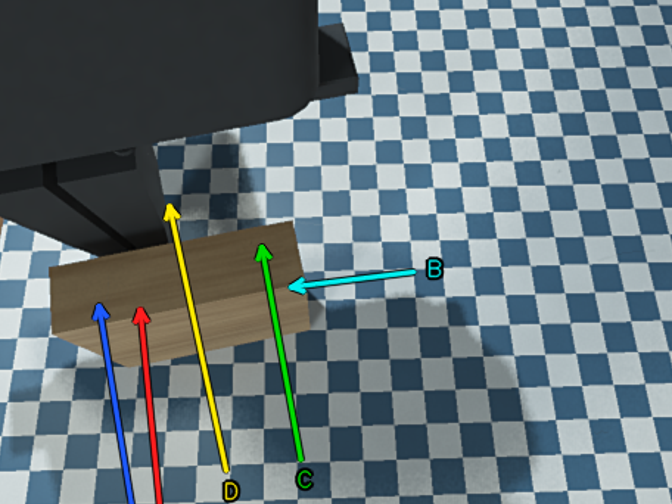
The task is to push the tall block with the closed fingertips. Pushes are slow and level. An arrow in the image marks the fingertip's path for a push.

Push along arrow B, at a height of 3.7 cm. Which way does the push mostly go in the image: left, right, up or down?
left

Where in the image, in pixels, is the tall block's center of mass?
(200, 303)

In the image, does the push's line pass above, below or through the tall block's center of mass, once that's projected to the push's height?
Through it

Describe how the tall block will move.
It slides along with almost no turn.
